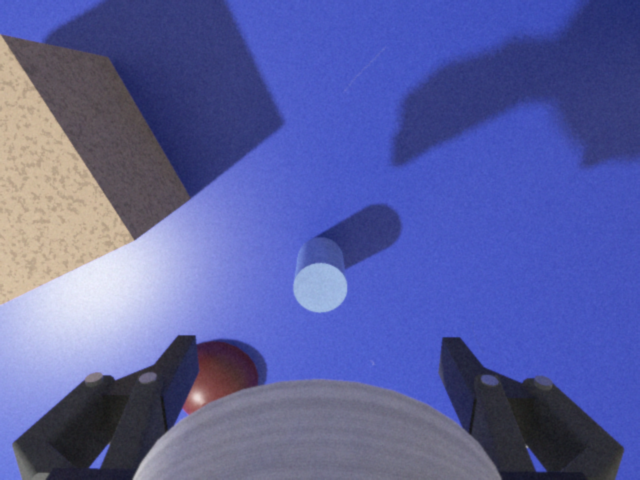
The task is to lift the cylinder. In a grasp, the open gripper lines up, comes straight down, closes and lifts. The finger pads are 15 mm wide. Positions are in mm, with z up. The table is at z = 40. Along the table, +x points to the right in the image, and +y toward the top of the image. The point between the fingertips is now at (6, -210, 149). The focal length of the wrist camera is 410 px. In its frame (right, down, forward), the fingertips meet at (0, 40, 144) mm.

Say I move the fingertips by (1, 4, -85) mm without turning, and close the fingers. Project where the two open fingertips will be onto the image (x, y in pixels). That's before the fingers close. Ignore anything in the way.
(242, 256) and (398, 258)

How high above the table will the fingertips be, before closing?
24 mm

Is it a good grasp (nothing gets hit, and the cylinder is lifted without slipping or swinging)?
Yes

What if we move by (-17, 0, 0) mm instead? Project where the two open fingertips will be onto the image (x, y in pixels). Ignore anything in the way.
(148, 353) and (390, 355)

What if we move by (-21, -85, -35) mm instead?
(190, 460) and (361, 461)

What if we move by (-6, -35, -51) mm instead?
(222, 355) and (394, 356)

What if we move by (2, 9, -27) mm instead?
(220, 296) and (429, 297)

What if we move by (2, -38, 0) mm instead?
(211, 439) and (434, 441)

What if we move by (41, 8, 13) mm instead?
(313, 355) and (583, 358)

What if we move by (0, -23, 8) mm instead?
(197, 423) and (440, 425)
